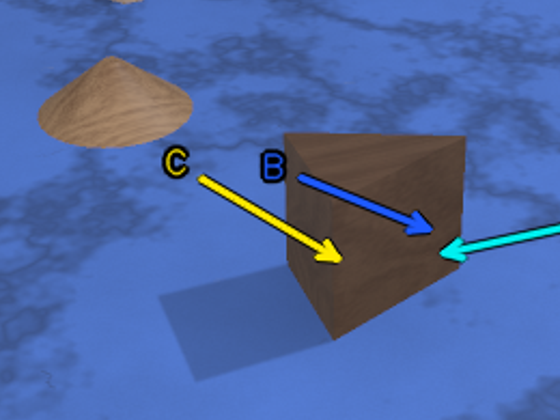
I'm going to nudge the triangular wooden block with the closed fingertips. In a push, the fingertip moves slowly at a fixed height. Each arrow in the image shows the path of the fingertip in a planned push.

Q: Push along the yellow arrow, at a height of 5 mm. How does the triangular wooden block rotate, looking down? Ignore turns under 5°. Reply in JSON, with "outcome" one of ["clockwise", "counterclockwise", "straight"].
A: {"outcome": "counterclockwise"}
